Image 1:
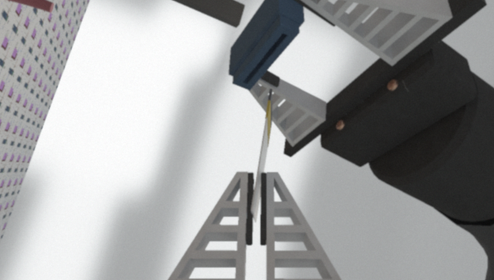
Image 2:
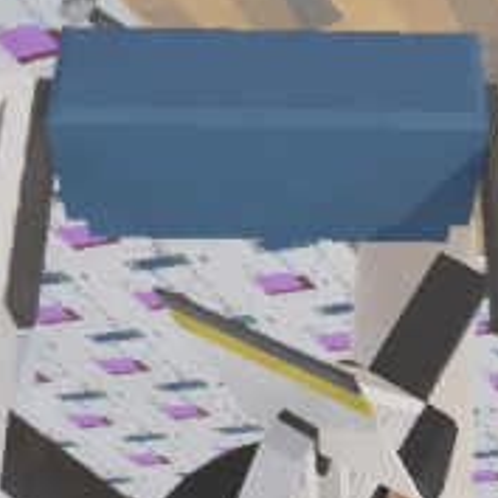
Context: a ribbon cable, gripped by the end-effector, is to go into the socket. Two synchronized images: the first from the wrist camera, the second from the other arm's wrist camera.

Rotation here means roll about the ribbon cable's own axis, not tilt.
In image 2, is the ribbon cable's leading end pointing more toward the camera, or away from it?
Toward
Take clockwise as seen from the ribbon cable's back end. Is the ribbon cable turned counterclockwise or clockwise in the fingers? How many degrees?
1° counterclockwise
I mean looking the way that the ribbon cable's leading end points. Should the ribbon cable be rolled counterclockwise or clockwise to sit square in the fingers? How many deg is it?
1° clockwise
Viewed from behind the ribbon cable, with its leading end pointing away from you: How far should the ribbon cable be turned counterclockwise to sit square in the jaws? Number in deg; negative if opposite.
-1
